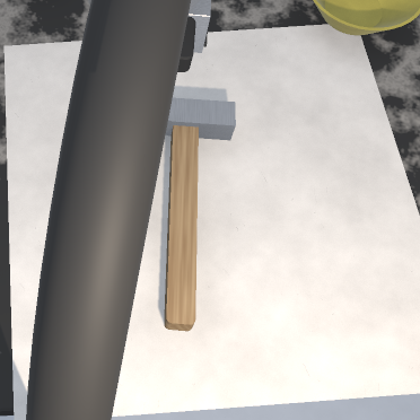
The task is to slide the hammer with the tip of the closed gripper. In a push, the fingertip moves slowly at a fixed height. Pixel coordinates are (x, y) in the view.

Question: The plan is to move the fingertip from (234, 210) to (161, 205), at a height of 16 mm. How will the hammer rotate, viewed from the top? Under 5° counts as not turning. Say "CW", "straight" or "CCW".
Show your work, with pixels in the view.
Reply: In the view, it goes mostly left.
The center of mass is at (188, 128).
The push's line passes below the center of mass.
Pushing left, below the center of mass, turns it clockwise.
Answer: CW
